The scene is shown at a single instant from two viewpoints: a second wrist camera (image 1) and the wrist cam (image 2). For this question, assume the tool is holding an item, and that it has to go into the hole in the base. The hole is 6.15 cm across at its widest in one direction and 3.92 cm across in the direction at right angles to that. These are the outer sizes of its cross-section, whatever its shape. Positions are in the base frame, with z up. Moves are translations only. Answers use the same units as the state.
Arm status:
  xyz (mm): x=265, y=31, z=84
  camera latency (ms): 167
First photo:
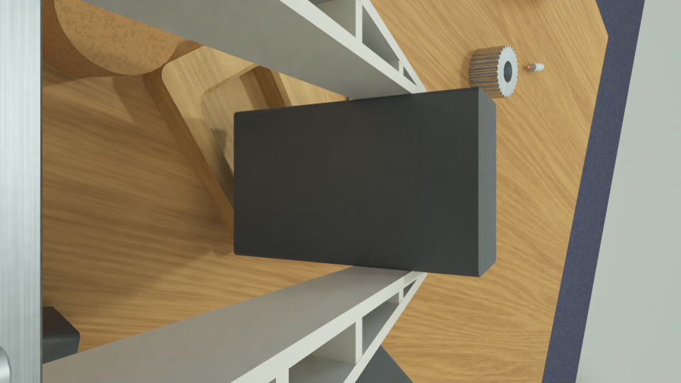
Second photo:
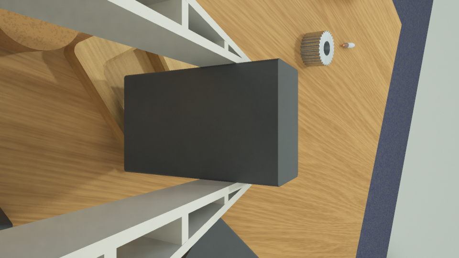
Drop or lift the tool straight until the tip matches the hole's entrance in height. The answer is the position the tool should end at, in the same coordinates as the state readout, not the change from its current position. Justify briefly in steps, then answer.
Now at x=265, y=31, z=84
Move by x=0, y=0, z=-13
x: 265 + 0 = 265
y: 31 + 0 = 31
z: 84 - 13 = 71
Answer: x=265, y=31, z=71
